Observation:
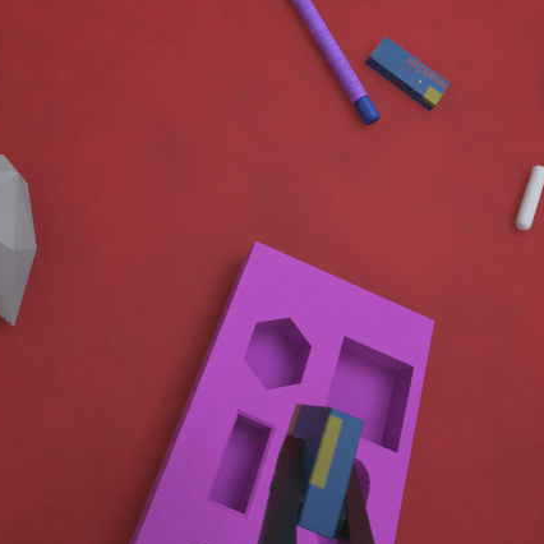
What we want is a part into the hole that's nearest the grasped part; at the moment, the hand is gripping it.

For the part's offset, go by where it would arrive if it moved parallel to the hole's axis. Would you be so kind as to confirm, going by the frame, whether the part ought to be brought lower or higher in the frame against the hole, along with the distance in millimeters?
Lower, 3.5 mm

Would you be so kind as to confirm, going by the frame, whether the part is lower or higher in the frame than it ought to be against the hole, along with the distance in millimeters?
Higher, 3.5 mm

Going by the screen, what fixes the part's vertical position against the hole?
Bring it lower

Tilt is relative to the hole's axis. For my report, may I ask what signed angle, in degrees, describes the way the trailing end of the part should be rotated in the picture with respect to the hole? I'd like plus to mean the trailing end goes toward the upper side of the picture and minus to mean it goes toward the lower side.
+4°

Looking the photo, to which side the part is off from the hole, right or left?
Right

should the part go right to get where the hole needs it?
no

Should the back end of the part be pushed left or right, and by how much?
Right, 7°

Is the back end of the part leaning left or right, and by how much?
Left, 7°

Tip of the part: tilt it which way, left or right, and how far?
7° to the left
